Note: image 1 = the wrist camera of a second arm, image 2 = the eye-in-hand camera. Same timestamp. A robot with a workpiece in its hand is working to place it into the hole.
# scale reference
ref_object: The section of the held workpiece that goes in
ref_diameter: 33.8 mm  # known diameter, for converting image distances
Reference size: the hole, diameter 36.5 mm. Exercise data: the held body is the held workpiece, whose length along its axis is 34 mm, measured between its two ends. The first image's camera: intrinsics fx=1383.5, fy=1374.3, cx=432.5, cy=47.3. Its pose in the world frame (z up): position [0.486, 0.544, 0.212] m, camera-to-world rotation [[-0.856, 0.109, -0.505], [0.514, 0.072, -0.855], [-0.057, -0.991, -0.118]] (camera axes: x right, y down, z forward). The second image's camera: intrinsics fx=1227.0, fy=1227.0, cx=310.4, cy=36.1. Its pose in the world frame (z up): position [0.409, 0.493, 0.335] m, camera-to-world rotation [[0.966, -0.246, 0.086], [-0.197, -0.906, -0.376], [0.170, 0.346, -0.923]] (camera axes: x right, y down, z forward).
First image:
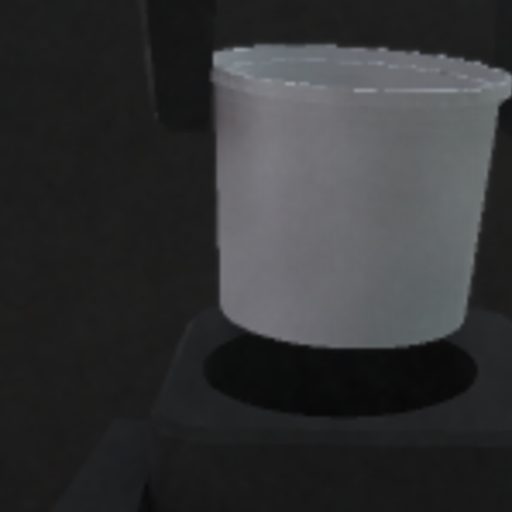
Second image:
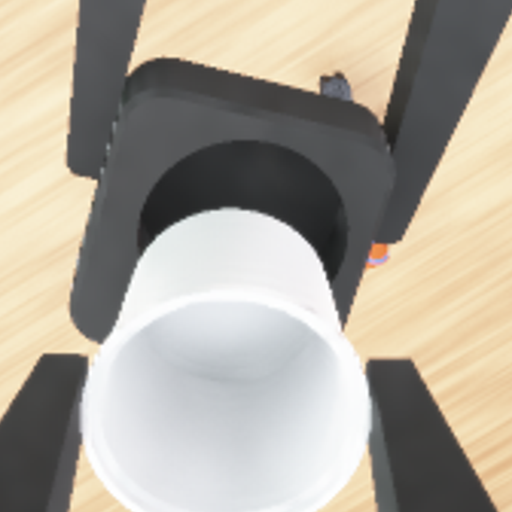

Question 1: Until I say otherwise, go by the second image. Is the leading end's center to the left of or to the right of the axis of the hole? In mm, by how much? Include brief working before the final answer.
Leading end at (229, 298), hole at (243, 236)
Gap along the axis ≈ 5.0 mm
Pushed straight in, it lands at (229, 283)
Its miss has a component of 17.2 px to the left
Scale that way ≈ 5.76 px/mm
Offset = 17.2 / 5.76 = 3.0 mm
Answer: left, 3.0 mm
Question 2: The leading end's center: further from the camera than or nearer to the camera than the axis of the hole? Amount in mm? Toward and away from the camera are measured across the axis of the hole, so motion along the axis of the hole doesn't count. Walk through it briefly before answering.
The second image: leading end at (229, 298), hole at (243, 236)
The first image: leading end at (343, 307), hole at (341, 365)
Let g be the gap along the axis, d the offset away from the second image's camera, and s the offset to the right in the second image
s ≈ -3.0 mm
In the second image it looks 10.2 mm out along the axis: 0.47 g + 0.88 d + 0.01 s = 10.2
In the first image it looks 7.9 mm out along the axis: 0.94 g + 0.32 d - 0.1 s = 7.9
Solving: g = 5.0 mm, d = 8.9 mm
Answer: further, 8.9 mm
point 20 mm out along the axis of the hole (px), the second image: (247, 297)
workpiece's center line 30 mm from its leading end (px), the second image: (227, 402)
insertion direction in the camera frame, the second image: [-0.09, -0.32, 0.94]
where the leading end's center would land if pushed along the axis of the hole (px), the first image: (342, 341)
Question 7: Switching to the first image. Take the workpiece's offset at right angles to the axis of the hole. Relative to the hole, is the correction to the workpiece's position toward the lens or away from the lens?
Toward the lens
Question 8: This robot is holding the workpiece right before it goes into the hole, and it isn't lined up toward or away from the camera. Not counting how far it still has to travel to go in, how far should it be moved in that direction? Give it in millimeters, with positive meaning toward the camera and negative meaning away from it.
+9.5 mm
